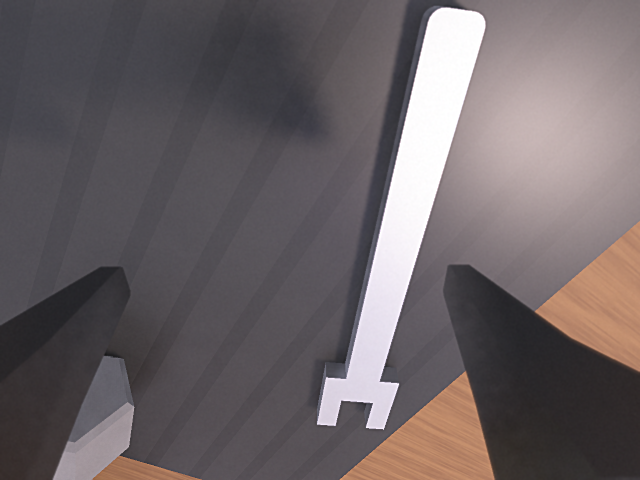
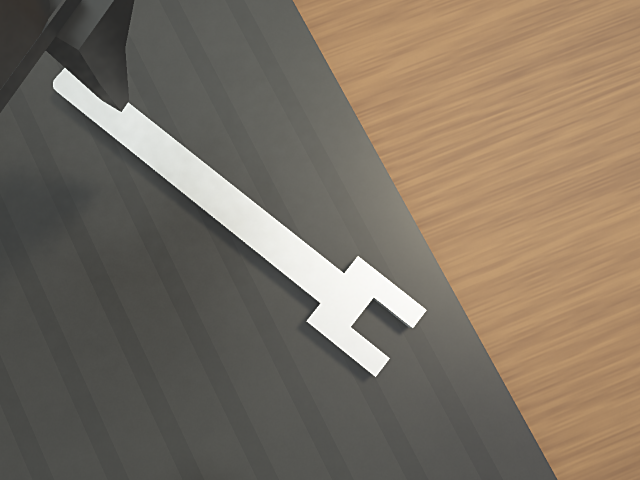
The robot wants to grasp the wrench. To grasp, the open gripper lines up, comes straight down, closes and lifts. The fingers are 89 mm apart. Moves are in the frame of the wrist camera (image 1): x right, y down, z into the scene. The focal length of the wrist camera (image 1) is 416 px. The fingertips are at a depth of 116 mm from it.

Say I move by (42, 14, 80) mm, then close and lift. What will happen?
It's held firmly, and lifts cleanly.

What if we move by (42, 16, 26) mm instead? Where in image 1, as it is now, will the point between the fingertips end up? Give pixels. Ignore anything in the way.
(416, 317)
